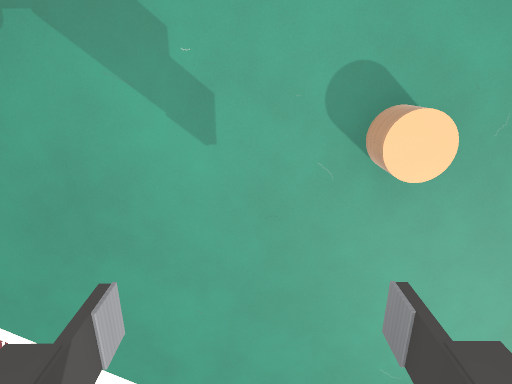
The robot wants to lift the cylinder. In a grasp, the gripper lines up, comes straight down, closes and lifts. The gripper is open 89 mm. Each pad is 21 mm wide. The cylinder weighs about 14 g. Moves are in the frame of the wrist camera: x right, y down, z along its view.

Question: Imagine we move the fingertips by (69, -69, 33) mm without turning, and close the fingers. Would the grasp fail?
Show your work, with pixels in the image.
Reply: Open fingertips: (310, 122) and (511, 122)
Their height above the table: 9 mm
Way in: clear.
The fingers overlap it by 12 mm from their tips.
Width at the pads: 30 mm
Once gripped, the pads press on it head-on.
Weight: about 14 g
Center of mass: (408, 142), 8 mm horizontally from the middle of where it's gripped
The pads can hold that.
Answer: No
